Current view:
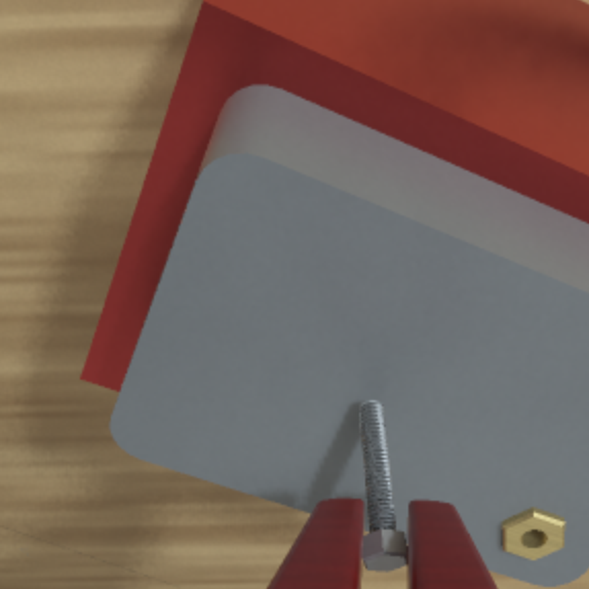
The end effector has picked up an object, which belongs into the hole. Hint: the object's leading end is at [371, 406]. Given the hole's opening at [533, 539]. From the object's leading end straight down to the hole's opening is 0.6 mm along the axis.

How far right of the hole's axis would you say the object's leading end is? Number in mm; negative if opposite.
-19.1
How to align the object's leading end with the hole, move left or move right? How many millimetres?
19.1 mm right
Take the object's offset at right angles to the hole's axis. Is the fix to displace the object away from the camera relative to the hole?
Yes
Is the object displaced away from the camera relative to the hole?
No
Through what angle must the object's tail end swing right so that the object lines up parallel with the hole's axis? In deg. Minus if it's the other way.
-5
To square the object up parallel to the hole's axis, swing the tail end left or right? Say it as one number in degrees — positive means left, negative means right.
5
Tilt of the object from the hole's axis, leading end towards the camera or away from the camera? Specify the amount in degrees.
19° towards
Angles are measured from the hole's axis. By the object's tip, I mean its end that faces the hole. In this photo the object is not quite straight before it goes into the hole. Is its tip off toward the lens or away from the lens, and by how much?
Toward the lens, 19°
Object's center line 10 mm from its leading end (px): [378, 483]
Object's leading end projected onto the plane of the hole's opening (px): [371, 403]
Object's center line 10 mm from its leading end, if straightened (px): [368, 466]
